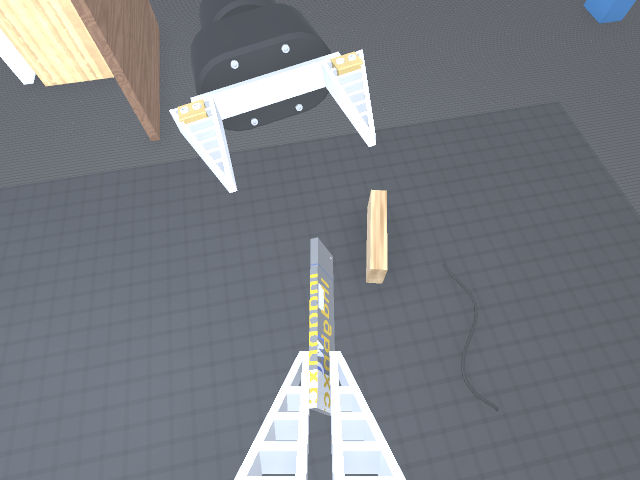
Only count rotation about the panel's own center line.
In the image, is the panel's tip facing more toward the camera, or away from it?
Away

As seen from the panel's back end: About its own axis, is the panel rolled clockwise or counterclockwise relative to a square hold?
Counterclockwise

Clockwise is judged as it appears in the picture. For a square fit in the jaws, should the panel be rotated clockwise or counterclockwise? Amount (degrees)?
Clockwise, 23.3°

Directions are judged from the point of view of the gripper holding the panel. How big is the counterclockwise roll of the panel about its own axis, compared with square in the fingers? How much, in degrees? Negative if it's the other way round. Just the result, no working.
+23.3
